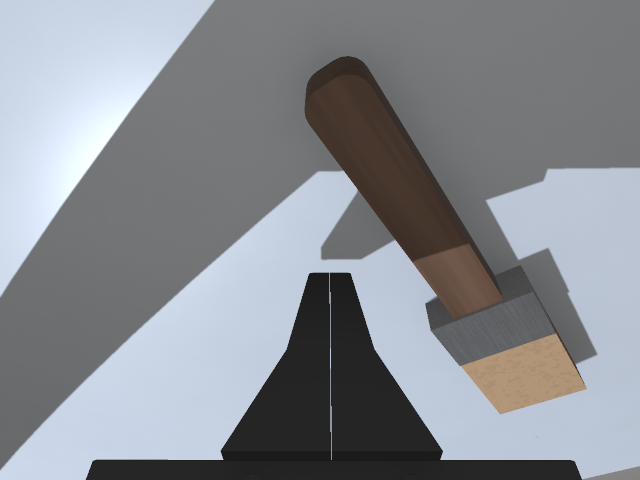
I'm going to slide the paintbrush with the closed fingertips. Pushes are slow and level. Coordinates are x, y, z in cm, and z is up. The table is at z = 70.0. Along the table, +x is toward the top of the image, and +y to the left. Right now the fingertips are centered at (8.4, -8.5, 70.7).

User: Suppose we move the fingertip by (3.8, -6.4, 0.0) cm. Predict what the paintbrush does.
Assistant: It slides, and turns clockwise by about 35° (seen from above).

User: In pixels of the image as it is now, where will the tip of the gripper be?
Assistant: (552, 186)

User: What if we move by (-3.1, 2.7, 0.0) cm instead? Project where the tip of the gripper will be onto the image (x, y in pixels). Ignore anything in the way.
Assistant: (259, 334)
